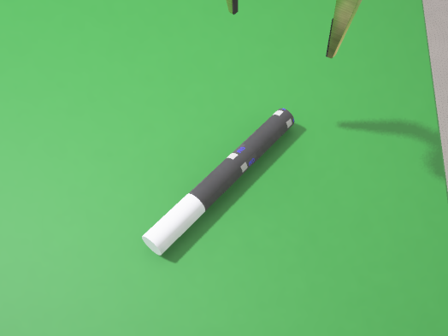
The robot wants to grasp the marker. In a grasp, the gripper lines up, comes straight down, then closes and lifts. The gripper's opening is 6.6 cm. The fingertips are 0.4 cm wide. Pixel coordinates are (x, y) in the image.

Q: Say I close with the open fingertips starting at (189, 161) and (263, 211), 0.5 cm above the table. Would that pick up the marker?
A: Yes
